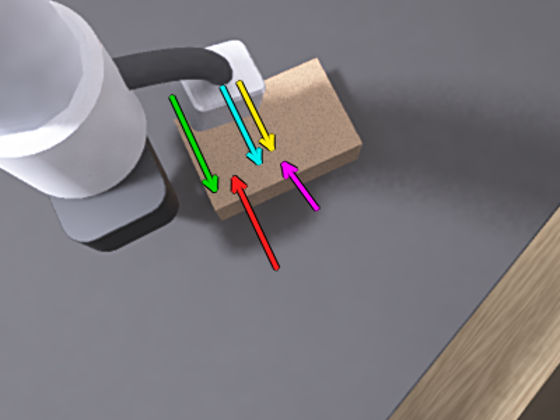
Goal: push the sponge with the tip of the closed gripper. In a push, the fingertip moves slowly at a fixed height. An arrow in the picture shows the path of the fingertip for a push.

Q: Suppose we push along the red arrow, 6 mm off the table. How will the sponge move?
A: It slides, and turns clockwise by about 25° (seen from above).
